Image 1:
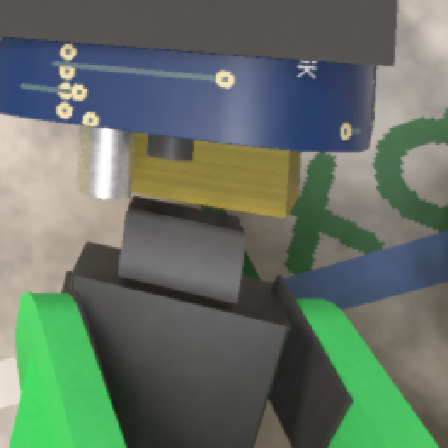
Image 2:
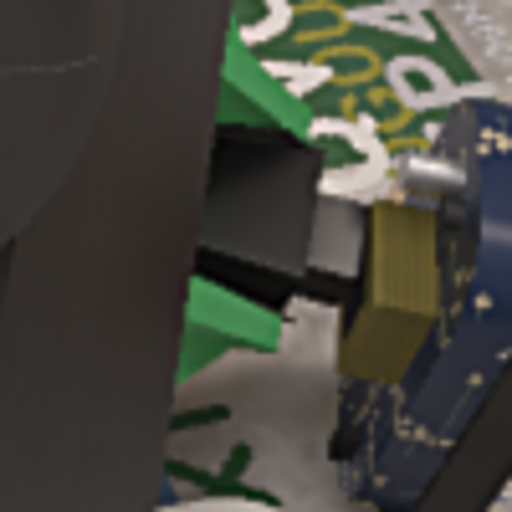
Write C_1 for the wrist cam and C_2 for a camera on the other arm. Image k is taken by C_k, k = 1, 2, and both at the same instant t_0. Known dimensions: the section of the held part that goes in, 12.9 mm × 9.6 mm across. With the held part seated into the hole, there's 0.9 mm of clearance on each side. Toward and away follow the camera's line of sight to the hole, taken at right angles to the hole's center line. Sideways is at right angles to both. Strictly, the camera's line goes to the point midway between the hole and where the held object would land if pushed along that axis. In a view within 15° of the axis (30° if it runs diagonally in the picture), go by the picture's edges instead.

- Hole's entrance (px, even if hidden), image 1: (199, 192)
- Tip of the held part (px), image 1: (185, 212)
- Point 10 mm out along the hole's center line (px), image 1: (195, 272)
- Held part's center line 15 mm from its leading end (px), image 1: (169, 334)
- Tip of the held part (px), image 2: (353, 256)
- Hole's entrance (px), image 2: (354, 285)
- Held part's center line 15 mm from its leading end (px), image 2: (253, 230)
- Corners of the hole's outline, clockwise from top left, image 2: (367, 223), (366, 299), (341, 346), (343, 271)
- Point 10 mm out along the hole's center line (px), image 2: (287, 271)
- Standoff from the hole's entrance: 1.8 mm
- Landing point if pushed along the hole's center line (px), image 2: (366, 259)
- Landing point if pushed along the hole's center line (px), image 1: (186, 197)

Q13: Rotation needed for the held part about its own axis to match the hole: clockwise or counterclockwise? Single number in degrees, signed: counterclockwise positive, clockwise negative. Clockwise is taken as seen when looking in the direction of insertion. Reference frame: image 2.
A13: 10

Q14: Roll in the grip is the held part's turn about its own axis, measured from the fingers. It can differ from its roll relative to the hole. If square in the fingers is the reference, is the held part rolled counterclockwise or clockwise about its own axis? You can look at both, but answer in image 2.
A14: Counterclockwise

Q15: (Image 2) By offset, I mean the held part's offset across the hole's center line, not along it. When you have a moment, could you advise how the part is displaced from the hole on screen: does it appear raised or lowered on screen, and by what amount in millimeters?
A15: Raised, 4.1 mm

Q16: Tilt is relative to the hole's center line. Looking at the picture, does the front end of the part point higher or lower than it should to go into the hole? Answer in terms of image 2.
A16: lower

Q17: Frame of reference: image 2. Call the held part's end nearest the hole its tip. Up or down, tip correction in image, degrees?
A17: Up 3°

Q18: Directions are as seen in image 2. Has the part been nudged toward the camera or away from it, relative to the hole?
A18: Toward it

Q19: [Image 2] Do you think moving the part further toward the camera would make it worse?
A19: Yes

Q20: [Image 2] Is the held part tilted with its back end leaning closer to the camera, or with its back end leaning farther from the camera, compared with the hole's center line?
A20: Farther

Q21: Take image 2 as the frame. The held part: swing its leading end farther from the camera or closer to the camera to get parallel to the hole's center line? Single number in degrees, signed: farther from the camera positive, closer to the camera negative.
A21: 2
